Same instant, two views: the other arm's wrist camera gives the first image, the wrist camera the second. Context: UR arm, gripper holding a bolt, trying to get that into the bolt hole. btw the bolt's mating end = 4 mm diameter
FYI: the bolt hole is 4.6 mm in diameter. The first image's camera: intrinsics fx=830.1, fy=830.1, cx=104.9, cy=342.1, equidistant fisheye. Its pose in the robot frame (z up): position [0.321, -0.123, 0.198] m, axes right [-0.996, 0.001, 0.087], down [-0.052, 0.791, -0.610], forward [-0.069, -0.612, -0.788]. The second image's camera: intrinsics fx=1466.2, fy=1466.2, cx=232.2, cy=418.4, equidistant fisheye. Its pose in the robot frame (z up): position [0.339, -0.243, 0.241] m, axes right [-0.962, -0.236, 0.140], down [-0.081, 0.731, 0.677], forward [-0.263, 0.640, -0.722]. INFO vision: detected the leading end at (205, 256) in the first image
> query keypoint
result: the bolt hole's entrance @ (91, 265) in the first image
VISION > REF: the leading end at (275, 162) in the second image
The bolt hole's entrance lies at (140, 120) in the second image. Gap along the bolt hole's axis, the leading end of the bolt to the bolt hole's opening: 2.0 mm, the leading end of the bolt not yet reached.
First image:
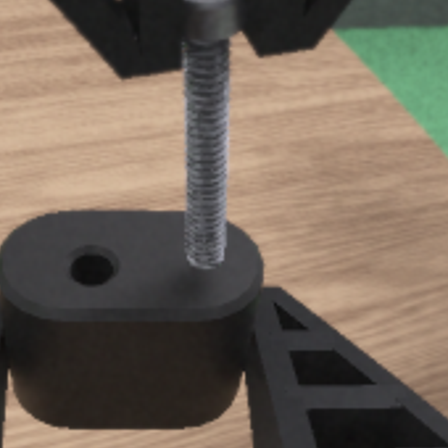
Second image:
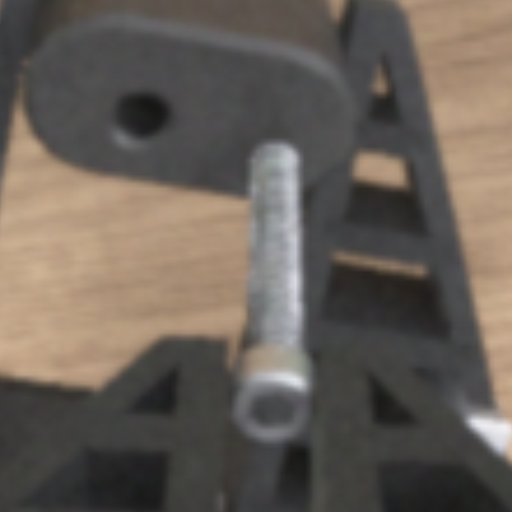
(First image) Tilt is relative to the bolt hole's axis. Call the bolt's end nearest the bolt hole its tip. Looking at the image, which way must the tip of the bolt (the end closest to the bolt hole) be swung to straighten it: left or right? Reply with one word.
left
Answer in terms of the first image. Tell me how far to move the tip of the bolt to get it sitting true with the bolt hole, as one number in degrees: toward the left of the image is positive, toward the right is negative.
5°
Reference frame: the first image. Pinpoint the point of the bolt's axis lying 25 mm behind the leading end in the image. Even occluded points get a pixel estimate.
(206, 52)
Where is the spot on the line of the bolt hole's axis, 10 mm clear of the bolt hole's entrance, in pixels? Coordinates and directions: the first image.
(90, 194)
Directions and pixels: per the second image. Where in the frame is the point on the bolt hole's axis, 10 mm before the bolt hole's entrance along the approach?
(141, 185)
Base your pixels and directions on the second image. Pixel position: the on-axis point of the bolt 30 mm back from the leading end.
(272, 397)
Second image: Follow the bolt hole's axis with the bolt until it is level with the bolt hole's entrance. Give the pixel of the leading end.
(273, 149)
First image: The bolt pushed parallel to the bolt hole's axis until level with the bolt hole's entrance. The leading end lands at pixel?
(203, 269)
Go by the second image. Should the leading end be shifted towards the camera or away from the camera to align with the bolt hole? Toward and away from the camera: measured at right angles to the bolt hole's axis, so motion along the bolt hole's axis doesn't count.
Towards
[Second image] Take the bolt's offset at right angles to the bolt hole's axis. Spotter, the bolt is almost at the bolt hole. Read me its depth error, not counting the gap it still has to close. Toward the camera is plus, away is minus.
-3.9 mm
